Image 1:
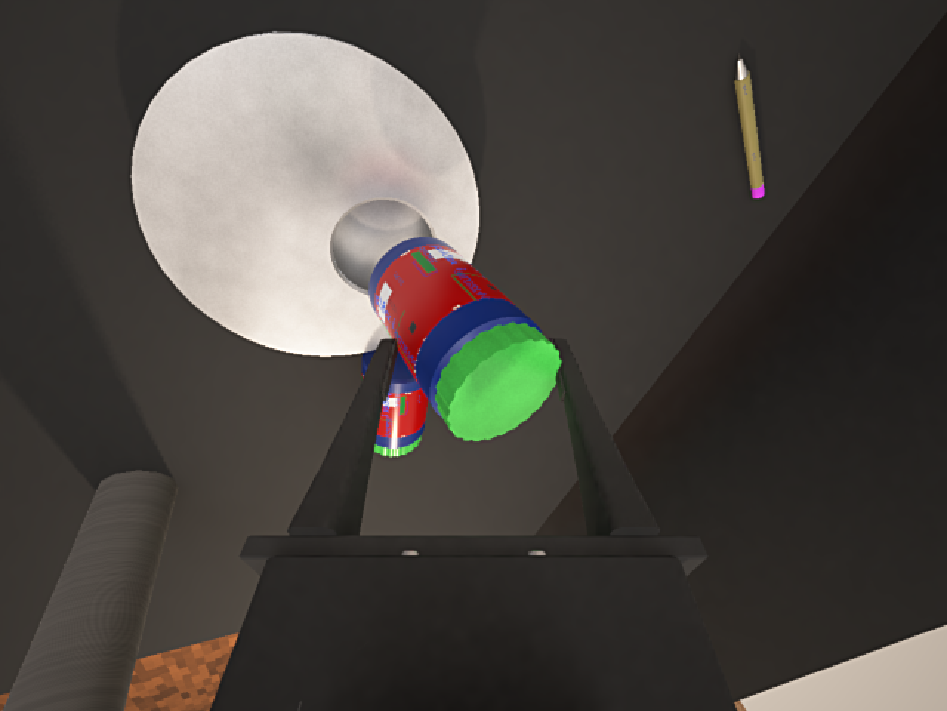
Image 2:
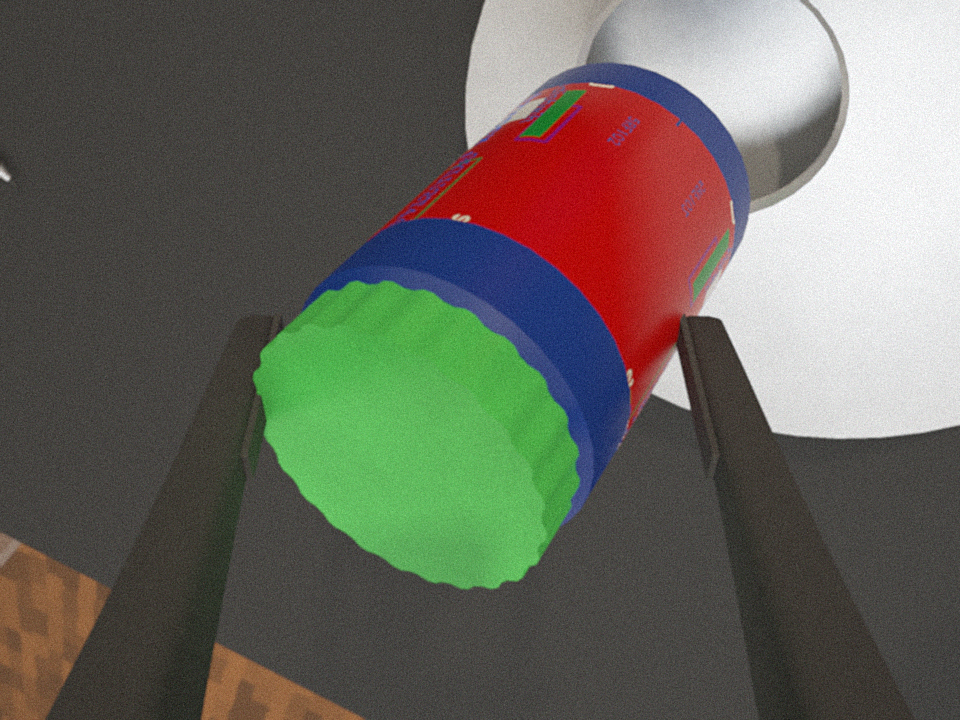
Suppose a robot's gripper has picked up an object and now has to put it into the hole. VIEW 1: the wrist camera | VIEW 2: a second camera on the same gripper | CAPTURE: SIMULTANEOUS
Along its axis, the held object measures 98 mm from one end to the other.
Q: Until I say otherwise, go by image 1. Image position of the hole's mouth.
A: (386, 251)

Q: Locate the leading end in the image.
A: (417, 284)

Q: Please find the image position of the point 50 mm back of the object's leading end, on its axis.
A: (455, 331)

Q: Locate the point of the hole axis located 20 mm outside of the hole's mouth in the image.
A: (391, 266)

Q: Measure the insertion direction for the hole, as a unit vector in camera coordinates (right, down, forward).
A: [-0.33, -0.63, 0.70]

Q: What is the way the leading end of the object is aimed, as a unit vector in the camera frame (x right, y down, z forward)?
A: [-0.48, -0.59, 0.64]

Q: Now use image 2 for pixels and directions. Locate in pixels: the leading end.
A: (625, 184)

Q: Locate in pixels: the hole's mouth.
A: (704, 101)

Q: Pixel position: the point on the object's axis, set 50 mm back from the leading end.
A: (525, 304)

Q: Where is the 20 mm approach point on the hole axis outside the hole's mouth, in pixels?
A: (690, 138)

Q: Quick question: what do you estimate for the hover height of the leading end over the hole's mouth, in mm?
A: 45.8 mm

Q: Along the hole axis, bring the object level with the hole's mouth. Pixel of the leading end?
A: (665, 94)

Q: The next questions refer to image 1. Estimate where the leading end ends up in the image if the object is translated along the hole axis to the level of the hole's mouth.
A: (401, 249)

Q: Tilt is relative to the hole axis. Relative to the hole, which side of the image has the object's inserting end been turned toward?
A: Left

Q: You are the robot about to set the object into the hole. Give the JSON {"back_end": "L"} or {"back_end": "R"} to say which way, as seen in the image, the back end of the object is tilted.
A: {"back_end": "R"}

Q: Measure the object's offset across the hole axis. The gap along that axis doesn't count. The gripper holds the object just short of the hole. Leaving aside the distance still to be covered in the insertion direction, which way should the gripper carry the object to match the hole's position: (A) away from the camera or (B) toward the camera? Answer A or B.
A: B

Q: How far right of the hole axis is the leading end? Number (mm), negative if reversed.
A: +10.0

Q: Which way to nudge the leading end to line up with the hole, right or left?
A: left

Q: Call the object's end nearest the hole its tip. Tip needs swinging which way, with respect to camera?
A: Away from the camera.

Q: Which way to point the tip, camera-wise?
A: Away from the camera.
